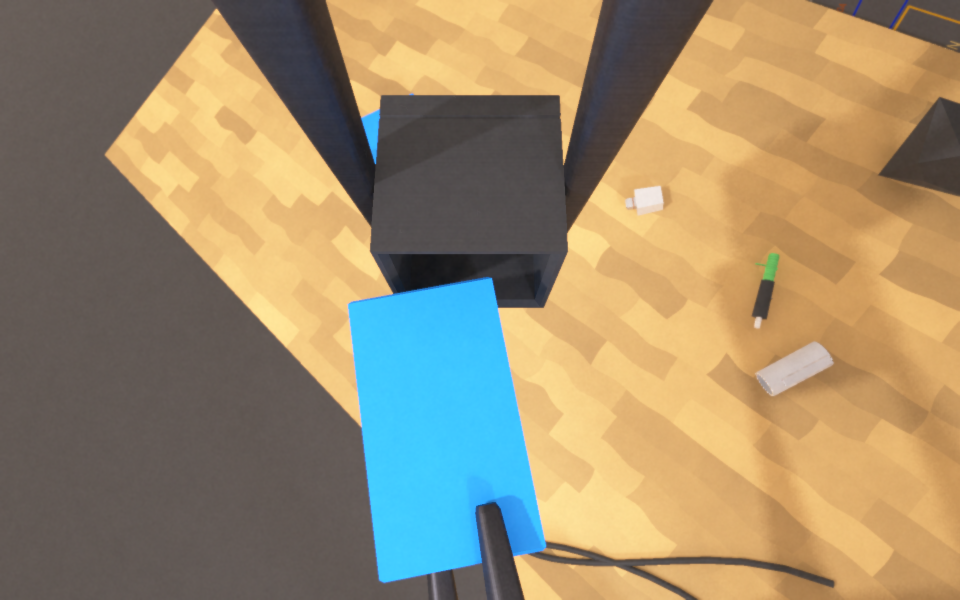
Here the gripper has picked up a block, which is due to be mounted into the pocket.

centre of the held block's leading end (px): x=428, y=308
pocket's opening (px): x=470, y=284
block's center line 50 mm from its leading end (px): x=453, y=461
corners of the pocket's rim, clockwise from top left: x=386, y=256, x=552, y=256, x=534, y=305, x=409, y=305
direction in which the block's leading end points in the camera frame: [-0.18, -0.95, 0.27]
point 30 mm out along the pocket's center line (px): x=470, y=380
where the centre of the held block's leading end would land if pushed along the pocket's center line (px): x=428, y=296
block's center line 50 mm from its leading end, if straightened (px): x=423, y=464
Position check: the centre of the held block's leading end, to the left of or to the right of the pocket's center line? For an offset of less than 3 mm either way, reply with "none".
left
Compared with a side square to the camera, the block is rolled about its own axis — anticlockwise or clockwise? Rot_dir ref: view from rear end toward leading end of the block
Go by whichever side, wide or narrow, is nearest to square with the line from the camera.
anticlockwise
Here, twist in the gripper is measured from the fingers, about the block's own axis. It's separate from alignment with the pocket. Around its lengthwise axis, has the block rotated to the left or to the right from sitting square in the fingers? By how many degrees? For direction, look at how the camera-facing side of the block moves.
left, 22°
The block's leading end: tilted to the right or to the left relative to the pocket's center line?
left
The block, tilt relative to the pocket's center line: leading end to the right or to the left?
left
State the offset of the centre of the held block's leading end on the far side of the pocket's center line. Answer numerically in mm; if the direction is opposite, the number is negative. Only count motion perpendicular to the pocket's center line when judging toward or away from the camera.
13.5
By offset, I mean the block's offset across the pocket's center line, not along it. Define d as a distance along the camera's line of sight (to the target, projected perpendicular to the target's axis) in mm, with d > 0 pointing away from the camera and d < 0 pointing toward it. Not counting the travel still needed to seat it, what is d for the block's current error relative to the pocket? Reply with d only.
13.5
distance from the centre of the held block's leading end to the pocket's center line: 19.2 mm
